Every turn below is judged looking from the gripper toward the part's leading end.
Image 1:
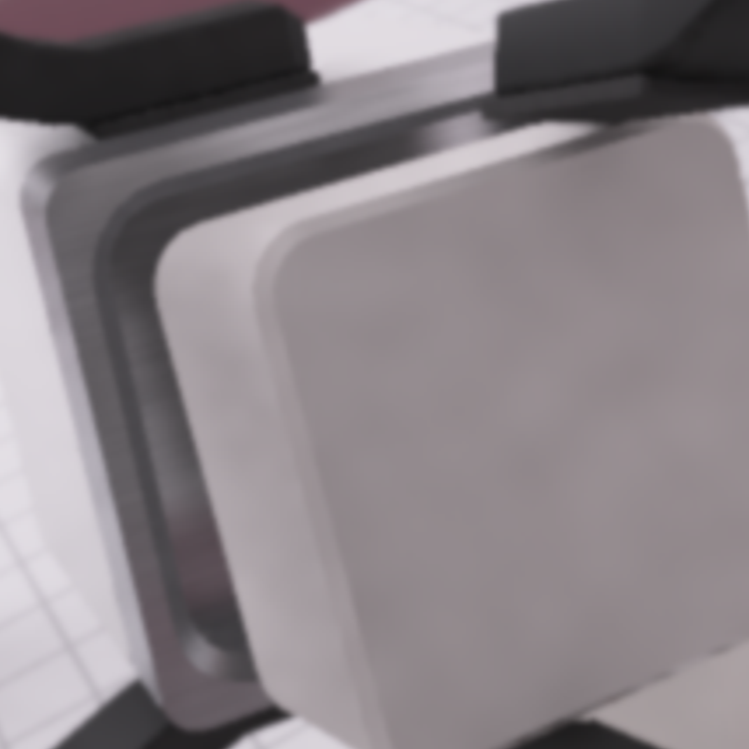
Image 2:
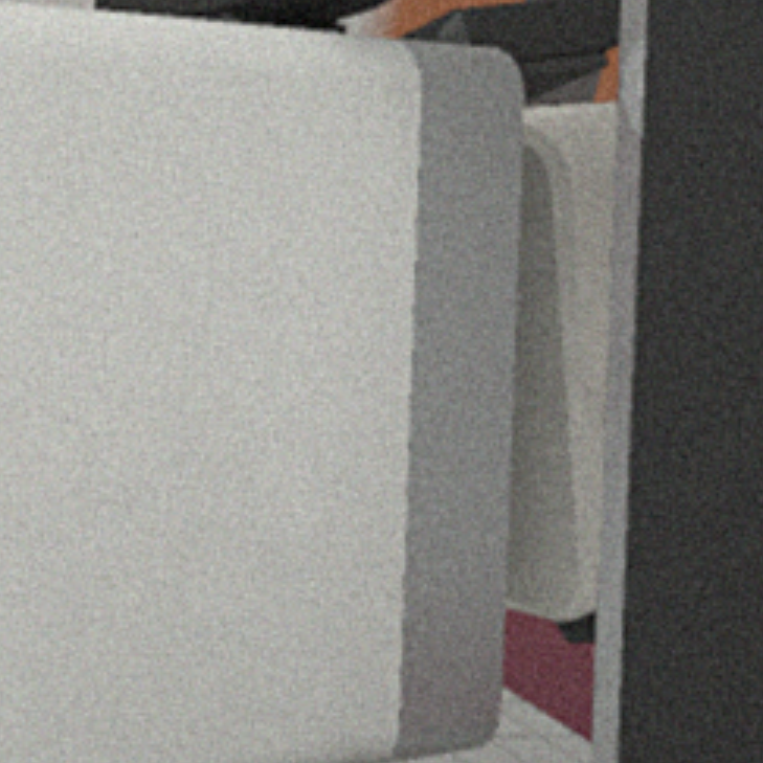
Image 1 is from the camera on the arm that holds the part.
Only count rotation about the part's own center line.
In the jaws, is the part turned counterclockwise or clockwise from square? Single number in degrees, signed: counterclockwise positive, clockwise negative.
16
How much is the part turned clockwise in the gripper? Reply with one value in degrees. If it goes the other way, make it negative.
-16
